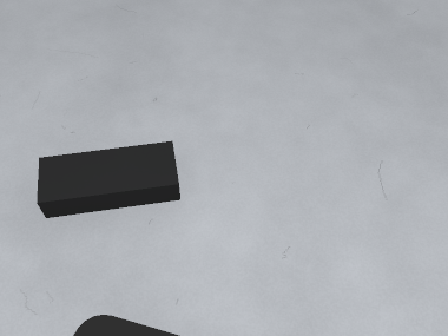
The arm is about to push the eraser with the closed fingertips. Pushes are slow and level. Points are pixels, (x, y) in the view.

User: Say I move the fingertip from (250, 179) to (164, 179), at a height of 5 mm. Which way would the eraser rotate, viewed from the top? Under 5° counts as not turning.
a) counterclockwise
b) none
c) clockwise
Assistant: b
